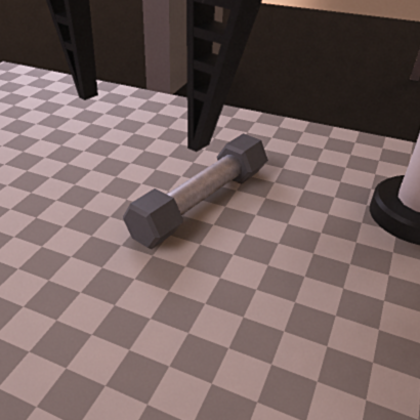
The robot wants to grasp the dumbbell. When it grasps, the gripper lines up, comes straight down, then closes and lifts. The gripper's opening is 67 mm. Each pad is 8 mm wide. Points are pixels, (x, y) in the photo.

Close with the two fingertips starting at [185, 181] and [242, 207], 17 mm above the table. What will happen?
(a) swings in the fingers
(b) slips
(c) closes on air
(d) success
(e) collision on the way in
d
